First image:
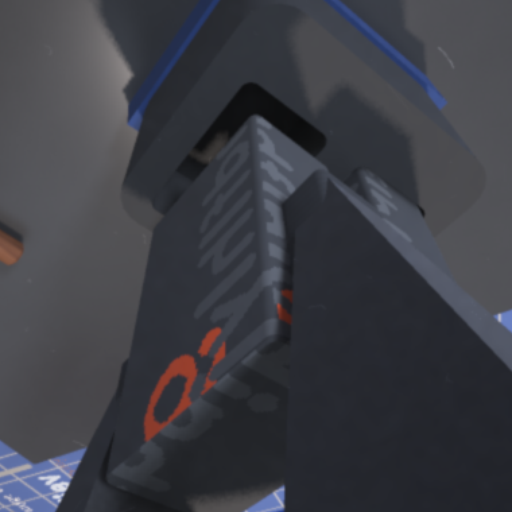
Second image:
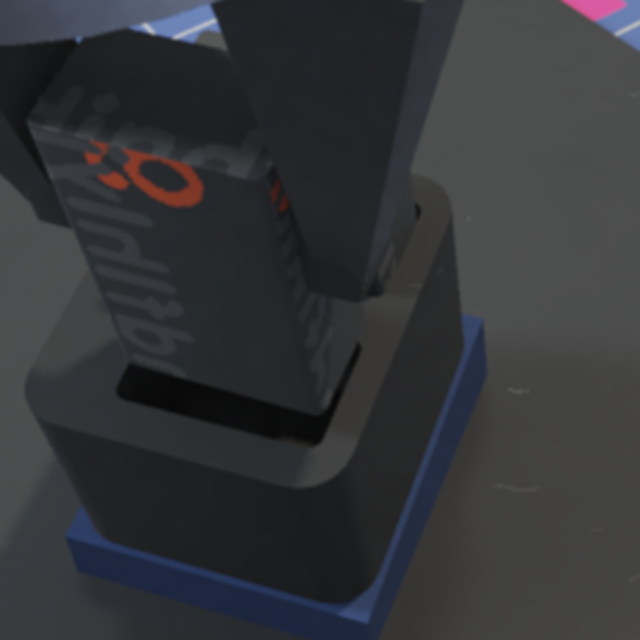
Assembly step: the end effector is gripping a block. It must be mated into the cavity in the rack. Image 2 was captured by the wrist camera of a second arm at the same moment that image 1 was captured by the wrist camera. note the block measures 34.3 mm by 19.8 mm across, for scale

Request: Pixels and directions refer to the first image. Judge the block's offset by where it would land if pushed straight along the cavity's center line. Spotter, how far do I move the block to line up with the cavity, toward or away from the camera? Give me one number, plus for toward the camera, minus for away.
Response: +2.6 mm

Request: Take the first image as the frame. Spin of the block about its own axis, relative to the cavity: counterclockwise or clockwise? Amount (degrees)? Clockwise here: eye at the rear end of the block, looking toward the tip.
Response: clockwise, 1°
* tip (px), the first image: (237, 201)
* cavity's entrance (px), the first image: (236, 173)
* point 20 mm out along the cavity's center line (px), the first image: (237, 228)
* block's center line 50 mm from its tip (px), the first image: (242, 404)
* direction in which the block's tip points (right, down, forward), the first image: [-0.02, -0.59, 0.80]
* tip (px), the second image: (247, 339)
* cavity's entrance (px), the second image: (239, 368)
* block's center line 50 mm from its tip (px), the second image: (184, 129)
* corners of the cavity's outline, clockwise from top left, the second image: (166, 292), (365, 341), (318, 451), (110, 396)
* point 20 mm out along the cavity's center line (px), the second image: (216, 297)
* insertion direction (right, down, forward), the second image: [0.05, 0.60, 0.80]
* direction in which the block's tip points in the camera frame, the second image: [0.05, 0.60, 0.80]
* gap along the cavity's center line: 6.9 mm
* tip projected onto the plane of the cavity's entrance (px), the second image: (254, 363)
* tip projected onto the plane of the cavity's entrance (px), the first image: (237, 184)
